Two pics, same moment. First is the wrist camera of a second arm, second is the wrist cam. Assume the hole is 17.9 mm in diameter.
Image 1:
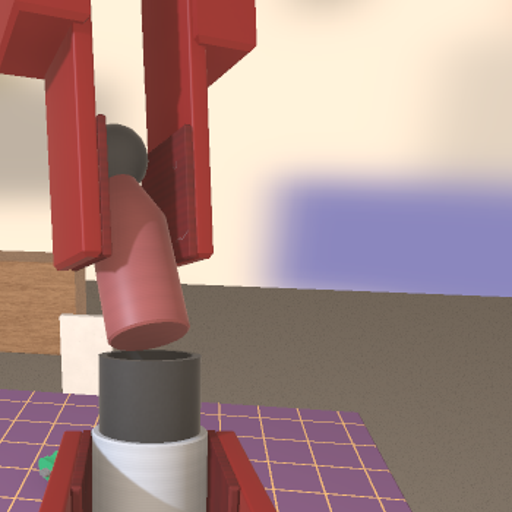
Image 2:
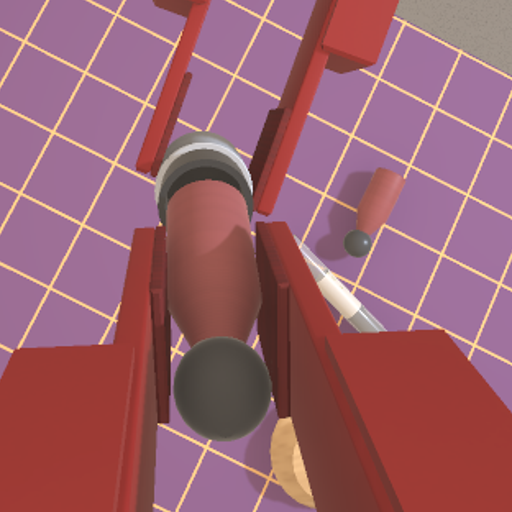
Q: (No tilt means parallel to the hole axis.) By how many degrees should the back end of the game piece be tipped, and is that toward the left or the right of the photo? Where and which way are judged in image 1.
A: 11°, toward the right.
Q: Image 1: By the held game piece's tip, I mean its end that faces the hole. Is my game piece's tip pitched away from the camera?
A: No.
